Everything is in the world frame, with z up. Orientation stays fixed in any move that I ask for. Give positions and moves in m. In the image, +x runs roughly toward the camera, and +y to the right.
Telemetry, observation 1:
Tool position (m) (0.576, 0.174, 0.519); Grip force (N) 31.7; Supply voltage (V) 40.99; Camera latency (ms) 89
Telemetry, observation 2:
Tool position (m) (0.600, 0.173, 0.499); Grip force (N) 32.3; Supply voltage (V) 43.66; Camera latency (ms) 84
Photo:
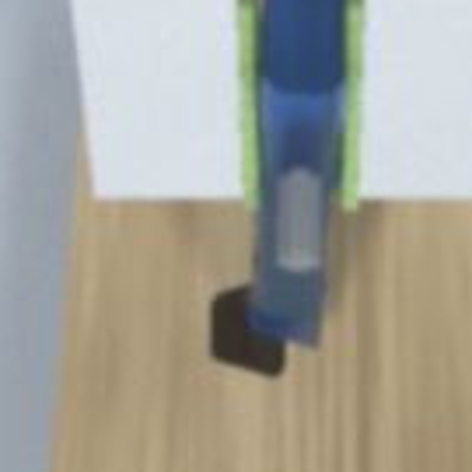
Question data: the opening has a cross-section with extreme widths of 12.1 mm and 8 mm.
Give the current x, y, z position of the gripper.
(0.600, 0.173, 0.499)
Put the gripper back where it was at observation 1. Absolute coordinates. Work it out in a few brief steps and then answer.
Now at (0.600, 0.173, 0.499)
Move by (-0.024, 0.001, 0.020)
x: 0.600 - 0.024 = 0.576
y: 0.173 + 0.001 = 0.174
z: 0.499 + 0.020 = 0.519
=> (0.576, 0.174, 0.519)
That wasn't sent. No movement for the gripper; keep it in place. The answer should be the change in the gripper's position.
(0.000, 0.000, 0.000)
